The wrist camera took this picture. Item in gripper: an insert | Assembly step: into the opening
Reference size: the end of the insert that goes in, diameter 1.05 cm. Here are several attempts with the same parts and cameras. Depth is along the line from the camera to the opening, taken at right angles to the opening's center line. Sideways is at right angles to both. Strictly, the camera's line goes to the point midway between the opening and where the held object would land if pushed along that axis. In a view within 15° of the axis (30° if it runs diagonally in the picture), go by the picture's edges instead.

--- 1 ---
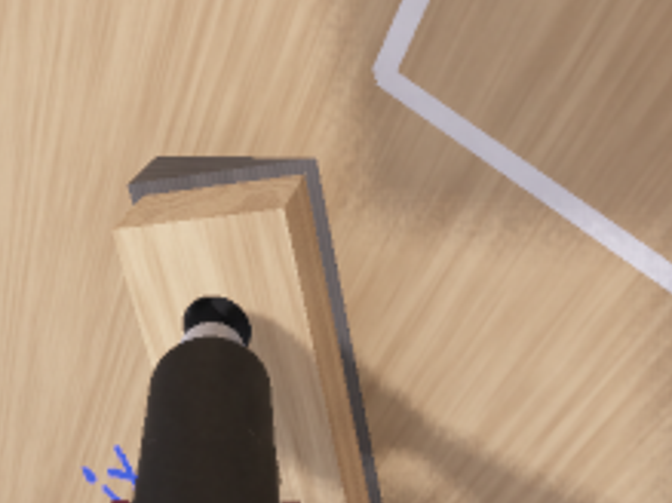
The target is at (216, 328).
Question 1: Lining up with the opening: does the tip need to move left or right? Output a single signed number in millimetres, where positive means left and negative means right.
+1.2

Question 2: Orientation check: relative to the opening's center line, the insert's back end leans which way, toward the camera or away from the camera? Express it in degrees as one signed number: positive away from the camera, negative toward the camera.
-11

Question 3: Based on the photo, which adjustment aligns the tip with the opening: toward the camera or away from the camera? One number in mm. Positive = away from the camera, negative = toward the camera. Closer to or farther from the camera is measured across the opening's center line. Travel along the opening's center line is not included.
+0.8
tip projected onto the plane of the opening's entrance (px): (225, 328)
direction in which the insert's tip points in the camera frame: [0.00, -0.46, 0.89]

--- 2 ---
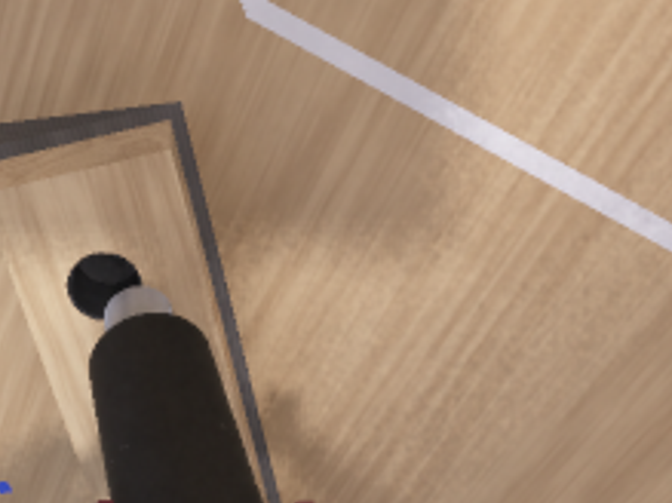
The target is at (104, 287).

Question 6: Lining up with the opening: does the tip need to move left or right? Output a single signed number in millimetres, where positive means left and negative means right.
+5.4

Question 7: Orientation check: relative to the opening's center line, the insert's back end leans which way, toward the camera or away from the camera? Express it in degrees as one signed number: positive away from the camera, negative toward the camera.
+6

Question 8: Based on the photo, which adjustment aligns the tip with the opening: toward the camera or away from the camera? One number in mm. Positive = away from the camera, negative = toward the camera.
-1.3
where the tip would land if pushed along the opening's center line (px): (138, 298)
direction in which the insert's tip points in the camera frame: [-0.21, -0.59, 0.78]

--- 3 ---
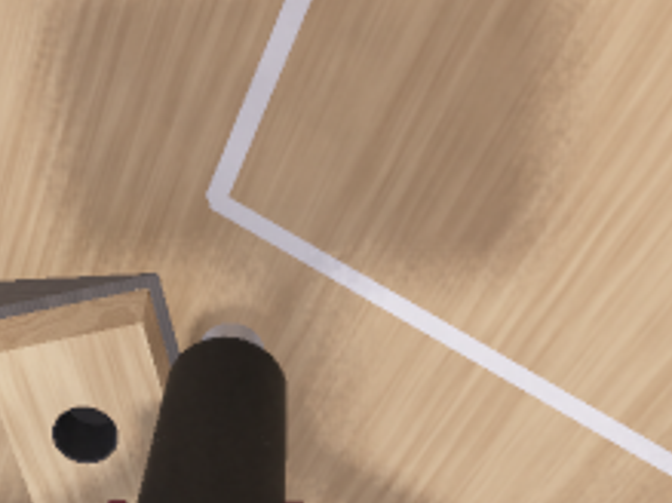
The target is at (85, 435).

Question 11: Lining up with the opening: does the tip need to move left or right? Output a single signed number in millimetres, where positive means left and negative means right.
+22.2

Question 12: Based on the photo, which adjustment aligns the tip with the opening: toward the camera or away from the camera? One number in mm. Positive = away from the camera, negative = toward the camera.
+25.9
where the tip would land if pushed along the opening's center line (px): (231, 321)
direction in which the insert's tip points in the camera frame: [0.05, -0.46, 0.89]

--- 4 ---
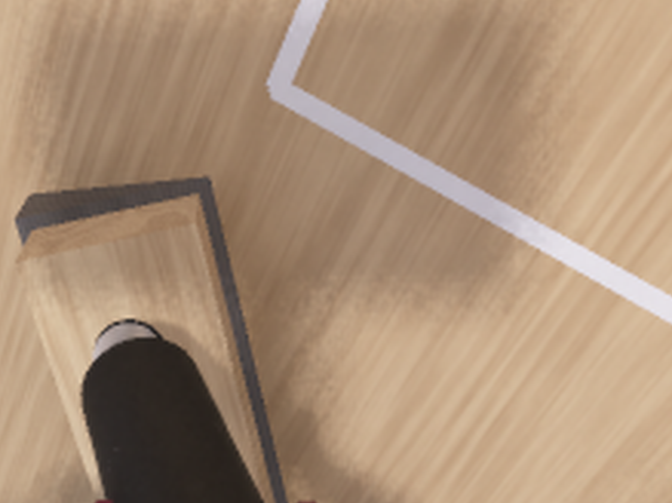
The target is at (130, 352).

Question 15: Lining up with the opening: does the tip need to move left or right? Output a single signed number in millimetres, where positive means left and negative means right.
-0.6

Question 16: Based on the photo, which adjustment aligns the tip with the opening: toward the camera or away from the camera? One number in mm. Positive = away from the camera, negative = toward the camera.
+2.6
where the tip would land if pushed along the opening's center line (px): (129, 337)
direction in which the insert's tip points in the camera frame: [-0.25, -0.45, 0.86]

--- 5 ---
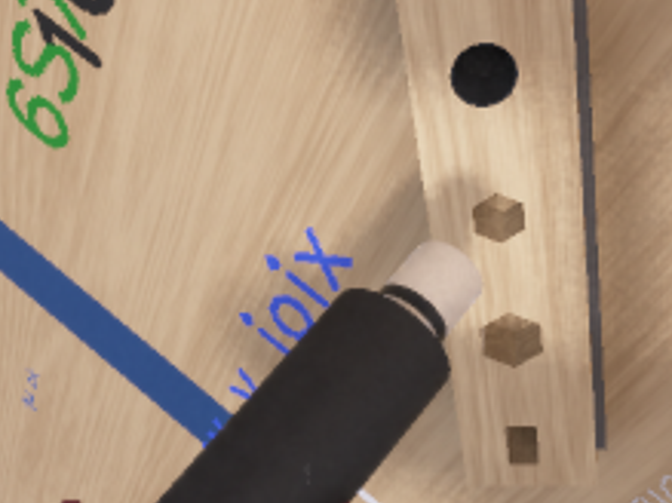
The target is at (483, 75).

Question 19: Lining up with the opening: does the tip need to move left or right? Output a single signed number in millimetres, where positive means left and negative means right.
-0.6

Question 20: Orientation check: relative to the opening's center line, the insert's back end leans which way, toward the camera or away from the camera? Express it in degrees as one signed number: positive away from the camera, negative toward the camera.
+23

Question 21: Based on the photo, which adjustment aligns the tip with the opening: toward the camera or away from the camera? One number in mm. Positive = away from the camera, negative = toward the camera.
-2.1
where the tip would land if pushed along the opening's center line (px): (479, 86)
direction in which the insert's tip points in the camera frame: [0.63, -0.70, 0.33]
